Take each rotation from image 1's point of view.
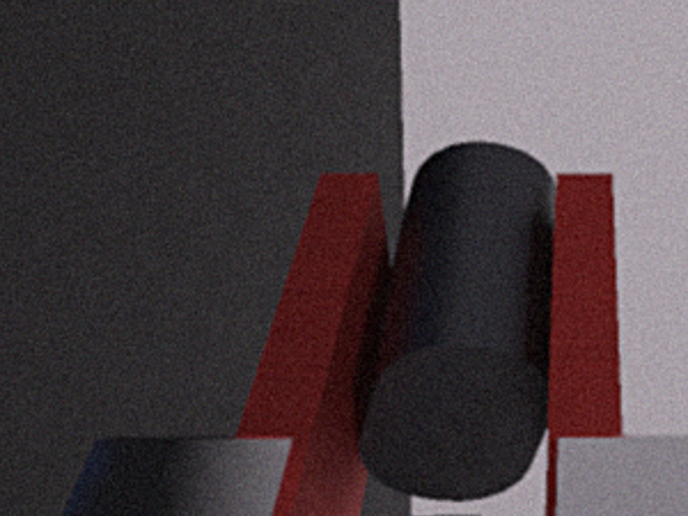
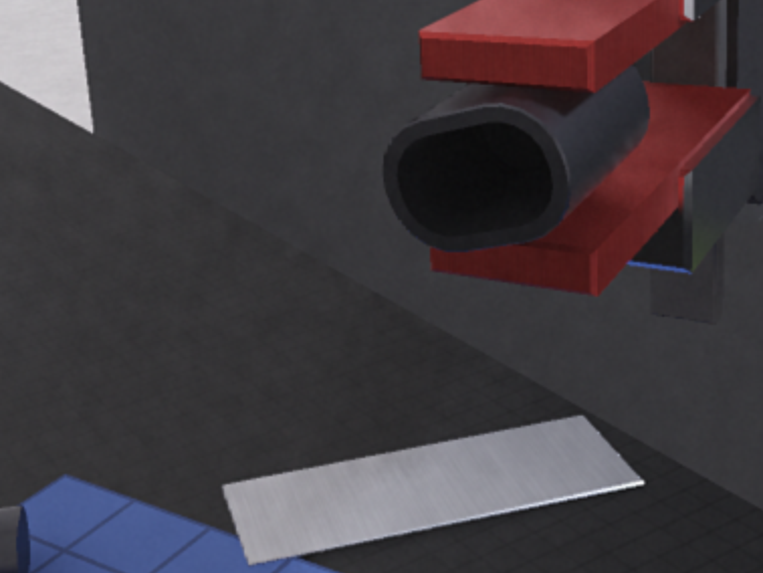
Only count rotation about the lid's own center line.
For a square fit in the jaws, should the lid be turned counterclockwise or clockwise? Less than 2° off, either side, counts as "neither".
counterclockwise

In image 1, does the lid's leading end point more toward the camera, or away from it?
away
